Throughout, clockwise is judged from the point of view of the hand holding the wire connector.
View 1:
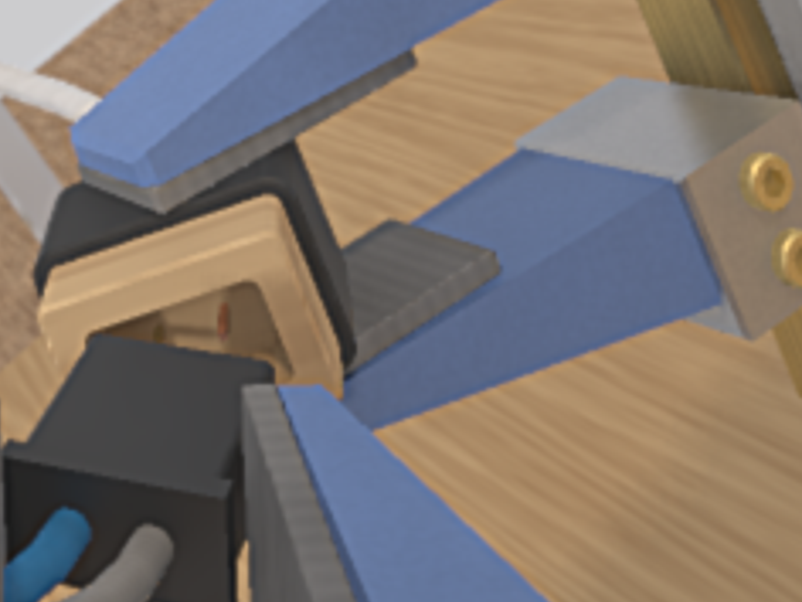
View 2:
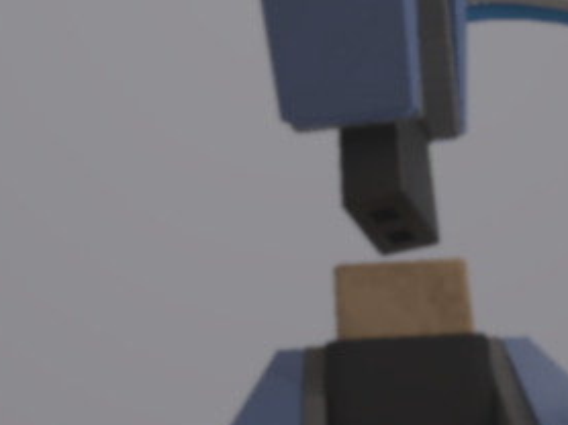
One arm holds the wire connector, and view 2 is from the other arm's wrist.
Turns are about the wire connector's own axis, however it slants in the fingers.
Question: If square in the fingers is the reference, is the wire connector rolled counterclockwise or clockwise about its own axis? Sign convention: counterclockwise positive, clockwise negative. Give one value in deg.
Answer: 1.6

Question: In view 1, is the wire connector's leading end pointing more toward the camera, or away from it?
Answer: Away
